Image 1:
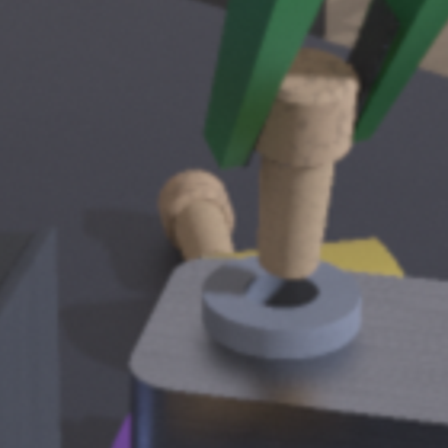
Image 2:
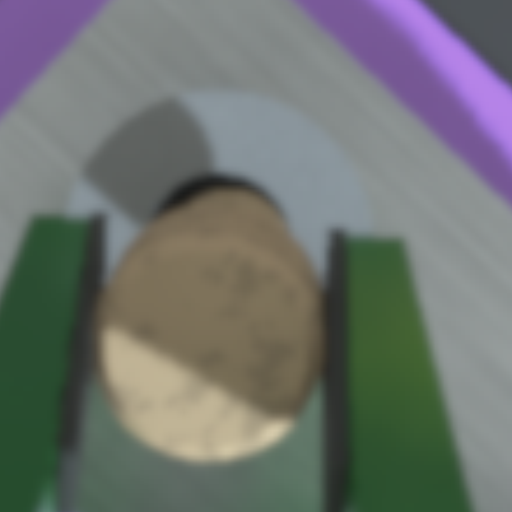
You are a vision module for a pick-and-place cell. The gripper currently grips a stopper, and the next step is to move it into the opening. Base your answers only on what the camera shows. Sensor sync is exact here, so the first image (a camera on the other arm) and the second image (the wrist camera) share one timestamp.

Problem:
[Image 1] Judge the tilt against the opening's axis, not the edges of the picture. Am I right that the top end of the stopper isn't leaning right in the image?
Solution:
No

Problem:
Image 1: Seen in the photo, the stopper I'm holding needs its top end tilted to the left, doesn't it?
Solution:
Yes

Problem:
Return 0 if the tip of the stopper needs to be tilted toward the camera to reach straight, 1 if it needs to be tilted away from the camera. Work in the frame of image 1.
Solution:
0

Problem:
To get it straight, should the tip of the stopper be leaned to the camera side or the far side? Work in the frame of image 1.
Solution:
Lean it 9° to the camera side.

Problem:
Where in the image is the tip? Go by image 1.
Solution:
x=287, y=260

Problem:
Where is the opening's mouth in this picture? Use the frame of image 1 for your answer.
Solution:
x=281, y=290

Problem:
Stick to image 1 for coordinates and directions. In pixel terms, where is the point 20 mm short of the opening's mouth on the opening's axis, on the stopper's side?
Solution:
x=286, y=175

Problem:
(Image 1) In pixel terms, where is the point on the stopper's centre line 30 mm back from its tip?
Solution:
x=302, y=97

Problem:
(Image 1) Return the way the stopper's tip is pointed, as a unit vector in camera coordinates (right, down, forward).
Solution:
[-0.08, 0.84, 0.53]

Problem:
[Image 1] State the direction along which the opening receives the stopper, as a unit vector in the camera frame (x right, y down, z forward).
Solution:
[-0.04, 0.92, 0.39]

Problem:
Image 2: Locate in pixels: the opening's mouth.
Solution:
x=218, y=246

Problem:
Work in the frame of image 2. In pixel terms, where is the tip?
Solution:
x=230, y=249

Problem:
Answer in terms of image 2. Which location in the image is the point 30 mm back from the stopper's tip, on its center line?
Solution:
x=209, y=334

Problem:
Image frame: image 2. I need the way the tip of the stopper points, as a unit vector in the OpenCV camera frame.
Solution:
[0.05, -0.24, 0.97]

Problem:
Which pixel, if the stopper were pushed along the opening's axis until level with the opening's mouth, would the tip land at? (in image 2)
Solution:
x=229, y=247

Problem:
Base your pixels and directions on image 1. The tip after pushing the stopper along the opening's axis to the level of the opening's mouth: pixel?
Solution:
x=286, y=289

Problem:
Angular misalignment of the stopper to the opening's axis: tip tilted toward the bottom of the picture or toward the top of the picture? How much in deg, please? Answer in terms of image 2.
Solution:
up, 9°

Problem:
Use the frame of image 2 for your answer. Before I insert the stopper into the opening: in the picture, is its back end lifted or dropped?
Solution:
Dropped

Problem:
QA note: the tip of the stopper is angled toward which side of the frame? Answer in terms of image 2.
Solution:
Right

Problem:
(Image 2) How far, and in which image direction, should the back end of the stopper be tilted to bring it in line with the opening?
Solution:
3° to the right
